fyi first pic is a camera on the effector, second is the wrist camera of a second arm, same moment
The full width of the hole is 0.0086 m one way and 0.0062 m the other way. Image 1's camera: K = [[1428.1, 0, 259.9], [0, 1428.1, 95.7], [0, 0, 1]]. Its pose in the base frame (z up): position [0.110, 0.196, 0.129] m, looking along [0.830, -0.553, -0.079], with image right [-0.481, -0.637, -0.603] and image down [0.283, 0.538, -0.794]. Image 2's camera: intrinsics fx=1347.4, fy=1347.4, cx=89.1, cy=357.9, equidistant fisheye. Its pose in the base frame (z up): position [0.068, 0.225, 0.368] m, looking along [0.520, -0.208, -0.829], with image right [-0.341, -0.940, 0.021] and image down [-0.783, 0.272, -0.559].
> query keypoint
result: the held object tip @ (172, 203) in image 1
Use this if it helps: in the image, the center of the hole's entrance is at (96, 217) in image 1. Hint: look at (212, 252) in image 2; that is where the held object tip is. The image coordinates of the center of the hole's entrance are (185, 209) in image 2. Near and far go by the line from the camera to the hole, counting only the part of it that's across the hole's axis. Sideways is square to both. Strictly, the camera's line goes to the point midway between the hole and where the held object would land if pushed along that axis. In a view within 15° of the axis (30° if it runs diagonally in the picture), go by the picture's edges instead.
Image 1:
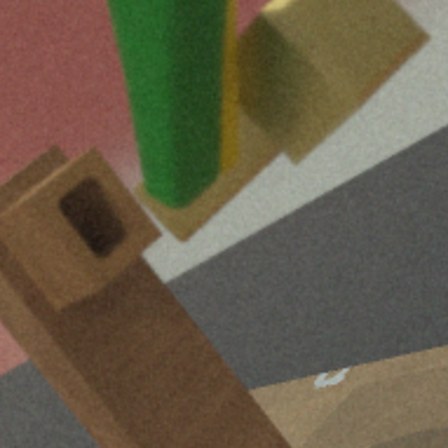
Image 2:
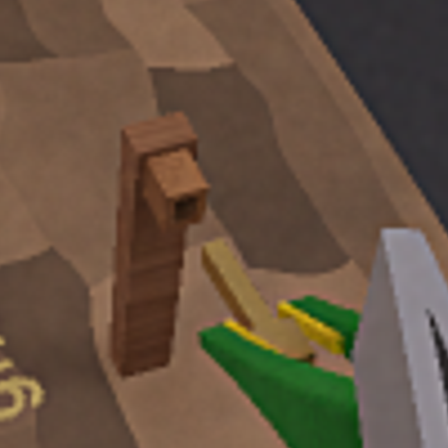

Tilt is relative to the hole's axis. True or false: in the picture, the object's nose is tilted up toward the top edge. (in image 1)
False
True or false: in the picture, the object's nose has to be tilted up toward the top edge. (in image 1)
True
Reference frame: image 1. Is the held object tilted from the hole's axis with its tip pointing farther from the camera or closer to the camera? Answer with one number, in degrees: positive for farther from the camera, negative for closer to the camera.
1
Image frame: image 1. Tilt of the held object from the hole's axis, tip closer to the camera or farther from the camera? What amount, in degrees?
1° farther
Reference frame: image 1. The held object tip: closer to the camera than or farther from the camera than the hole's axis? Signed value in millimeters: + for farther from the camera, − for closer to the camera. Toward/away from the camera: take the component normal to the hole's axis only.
3
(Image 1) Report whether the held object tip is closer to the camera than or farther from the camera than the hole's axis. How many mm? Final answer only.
3 mm farther
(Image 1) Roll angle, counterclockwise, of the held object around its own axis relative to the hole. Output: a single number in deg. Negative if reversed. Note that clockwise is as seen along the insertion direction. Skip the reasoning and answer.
2
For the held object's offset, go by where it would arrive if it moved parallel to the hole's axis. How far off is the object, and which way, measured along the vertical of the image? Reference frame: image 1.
3 mm toward the bottom
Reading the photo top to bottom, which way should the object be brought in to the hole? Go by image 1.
Toward the top
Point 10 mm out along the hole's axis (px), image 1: (131, 197)
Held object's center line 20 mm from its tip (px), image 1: (242, 132)
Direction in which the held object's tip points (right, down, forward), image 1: [-0.39, 0.41, 0.83]
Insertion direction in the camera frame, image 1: [-0.48, 0.28, 0.83]
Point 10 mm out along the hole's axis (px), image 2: (201, 239)
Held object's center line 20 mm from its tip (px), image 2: (247, 307)
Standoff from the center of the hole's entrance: 12 mm
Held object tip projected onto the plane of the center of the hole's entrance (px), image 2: (193, 215)
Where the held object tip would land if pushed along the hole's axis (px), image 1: (126, 226)
